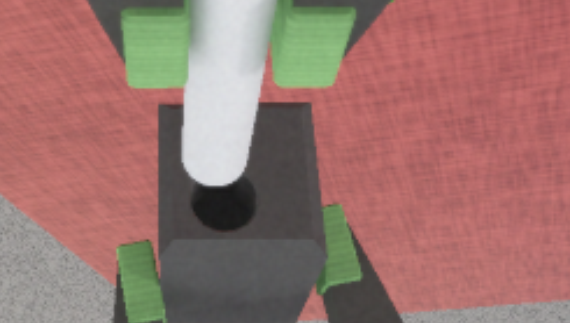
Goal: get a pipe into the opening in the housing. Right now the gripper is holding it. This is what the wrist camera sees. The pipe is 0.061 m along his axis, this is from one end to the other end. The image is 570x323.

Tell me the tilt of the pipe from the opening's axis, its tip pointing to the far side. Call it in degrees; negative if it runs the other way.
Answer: 0
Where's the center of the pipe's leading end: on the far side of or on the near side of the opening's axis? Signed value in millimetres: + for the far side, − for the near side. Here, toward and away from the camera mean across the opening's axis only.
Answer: -1.9
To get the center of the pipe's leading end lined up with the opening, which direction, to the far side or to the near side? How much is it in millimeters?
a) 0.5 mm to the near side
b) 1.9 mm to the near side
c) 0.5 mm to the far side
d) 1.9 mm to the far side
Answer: d
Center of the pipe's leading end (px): (214, 155)
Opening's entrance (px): (223, 197)
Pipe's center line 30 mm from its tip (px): (226, 51)
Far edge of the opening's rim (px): (227, 167)
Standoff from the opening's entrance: 20.8 mm
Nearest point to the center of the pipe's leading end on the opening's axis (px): (230, 146)
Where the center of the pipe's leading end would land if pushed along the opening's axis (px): (209, 206)
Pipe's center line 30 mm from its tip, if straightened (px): (225, 51)
